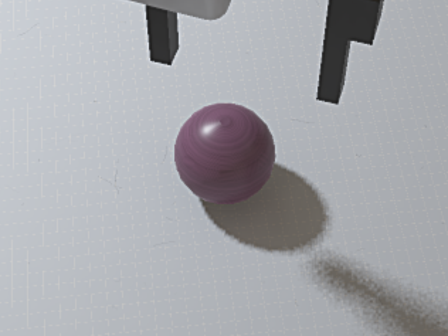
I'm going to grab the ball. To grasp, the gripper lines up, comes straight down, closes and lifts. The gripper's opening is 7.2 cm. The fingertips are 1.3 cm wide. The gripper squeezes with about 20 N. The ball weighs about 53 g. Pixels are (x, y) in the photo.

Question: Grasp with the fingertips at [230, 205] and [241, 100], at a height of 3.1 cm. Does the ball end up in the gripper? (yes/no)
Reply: yes
